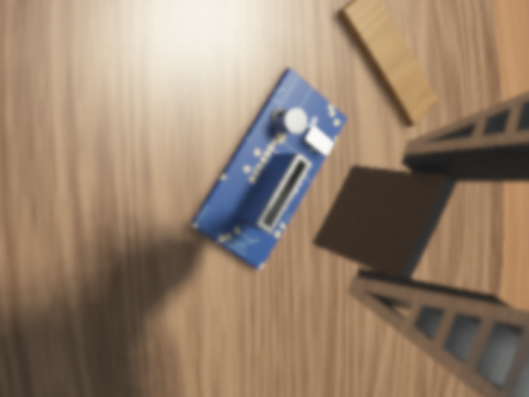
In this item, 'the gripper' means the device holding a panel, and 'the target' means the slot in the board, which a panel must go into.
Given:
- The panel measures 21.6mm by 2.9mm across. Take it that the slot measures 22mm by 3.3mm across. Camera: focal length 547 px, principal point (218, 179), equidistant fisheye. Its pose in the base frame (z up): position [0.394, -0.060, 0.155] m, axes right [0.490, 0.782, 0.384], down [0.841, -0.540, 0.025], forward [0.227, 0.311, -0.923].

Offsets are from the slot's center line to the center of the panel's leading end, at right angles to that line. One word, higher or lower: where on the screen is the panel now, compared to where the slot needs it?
lower

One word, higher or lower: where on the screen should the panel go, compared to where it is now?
higher

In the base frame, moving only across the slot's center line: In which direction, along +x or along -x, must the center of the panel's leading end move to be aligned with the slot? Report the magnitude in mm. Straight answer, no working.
1.0 mm -x

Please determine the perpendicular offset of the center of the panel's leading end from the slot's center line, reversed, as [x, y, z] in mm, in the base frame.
[-1.0, 2.2, 0.0]

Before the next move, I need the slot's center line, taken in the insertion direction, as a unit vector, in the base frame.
[0.00, 0.00, -1.00]

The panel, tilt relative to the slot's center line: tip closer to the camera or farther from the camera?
Farther

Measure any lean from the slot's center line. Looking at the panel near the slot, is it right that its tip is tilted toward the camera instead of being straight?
No

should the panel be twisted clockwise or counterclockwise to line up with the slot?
clockwise

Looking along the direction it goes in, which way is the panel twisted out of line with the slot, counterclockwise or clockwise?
It's twisted 5.1° counterclockwise out of line.

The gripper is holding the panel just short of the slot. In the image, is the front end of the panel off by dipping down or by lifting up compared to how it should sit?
up

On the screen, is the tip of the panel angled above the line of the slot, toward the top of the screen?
Yes

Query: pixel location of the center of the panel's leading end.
(336, 206)

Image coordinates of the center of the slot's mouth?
(285, 192)

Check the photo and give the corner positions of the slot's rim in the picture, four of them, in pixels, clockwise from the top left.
(299, 157), (307, 164), (270, 228), (261, 222)

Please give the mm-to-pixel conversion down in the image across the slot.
3.5

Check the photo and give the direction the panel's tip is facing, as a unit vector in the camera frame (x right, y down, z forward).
[-0.30, -0.08, 0.95]

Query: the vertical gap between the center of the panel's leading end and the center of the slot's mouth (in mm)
27.4

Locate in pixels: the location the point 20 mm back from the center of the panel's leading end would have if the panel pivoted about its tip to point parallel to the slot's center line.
(389, 212)

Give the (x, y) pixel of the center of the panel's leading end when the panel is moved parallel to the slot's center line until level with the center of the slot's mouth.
(281, 199)
